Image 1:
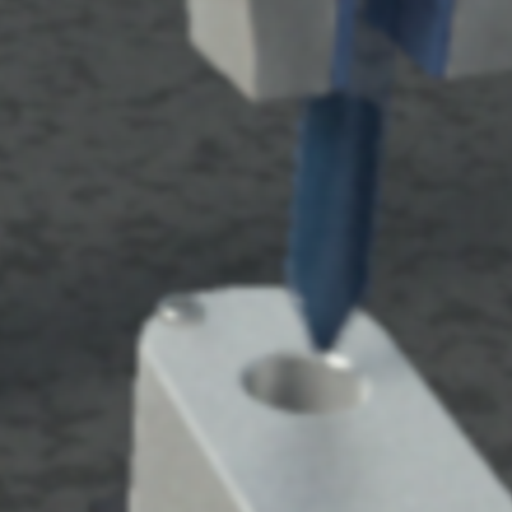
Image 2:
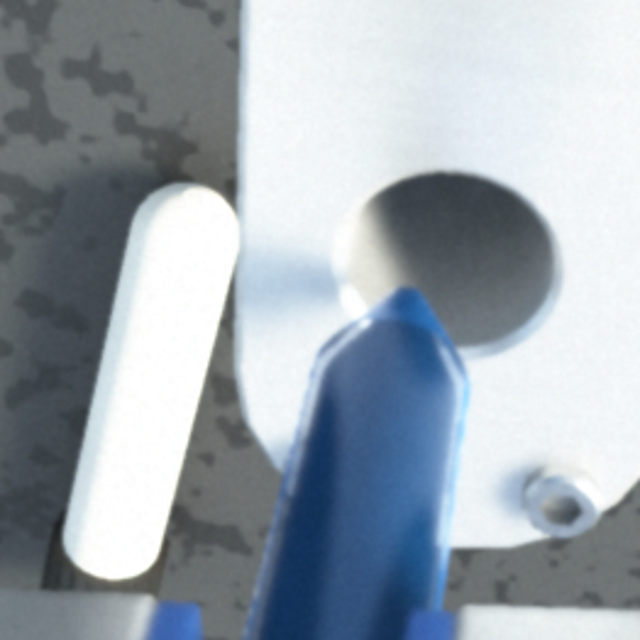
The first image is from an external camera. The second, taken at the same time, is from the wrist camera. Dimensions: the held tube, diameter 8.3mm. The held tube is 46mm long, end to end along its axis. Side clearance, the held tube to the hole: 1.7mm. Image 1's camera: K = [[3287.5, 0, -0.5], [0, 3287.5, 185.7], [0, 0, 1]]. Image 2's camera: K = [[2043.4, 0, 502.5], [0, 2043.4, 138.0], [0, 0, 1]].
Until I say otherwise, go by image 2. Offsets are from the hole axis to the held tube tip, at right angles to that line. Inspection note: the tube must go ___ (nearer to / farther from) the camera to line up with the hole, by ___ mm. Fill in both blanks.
Nearer to, 1.4 mm

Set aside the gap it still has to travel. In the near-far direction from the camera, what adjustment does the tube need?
Move it nearer the camera.

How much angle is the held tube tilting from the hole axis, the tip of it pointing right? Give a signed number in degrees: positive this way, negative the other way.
0

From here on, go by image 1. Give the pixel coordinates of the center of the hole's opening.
(305, 382)

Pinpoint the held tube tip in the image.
(322, 356)

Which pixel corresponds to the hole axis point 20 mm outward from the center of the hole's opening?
(321, 194)

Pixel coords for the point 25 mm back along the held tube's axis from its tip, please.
(343, 119)

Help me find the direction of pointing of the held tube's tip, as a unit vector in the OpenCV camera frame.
[-0.04, 0.90, 0.43]

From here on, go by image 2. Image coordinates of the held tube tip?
(406, 302)

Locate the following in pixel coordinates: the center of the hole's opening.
(448, 267)

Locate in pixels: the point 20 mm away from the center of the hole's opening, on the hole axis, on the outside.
(408, 508)

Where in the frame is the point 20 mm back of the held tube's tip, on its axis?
(357, 551)

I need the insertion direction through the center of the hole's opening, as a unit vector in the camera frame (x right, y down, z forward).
[0.07, -0.50, 0.86]

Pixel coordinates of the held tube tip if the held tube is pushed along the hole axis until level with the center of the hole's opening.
(409, 282)

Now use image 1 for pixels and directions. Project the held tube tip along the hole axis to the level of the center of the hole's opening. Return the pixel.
(320, 374)
